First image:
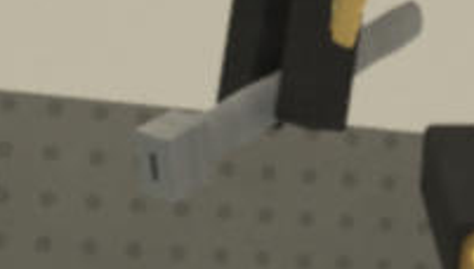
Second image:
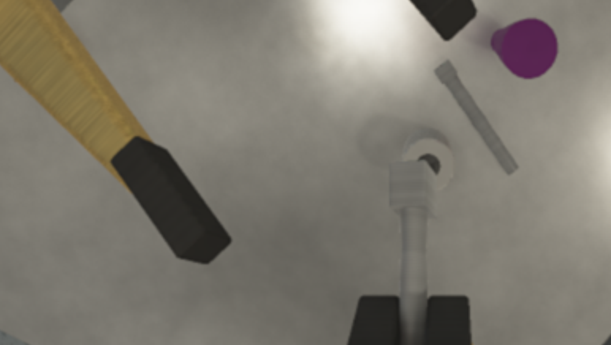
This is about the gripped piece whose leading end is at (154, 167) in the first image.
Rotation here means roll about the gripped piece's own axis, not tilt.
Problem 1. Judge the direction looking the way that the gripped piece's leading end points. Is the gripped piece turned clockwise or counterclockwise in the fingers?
Counterclockwise
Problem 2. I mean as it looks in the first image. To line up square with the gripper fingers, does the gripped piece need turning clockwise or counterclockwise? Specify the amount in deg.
Counterclockwise, 11 deg
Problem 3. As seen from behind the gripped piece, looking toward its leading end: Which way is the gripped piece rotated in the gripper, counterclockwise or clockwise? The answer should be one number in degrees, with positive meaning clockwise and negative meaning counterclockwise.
-11
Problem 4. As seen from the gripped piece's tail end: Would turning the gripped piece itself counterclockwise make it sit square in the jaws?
No
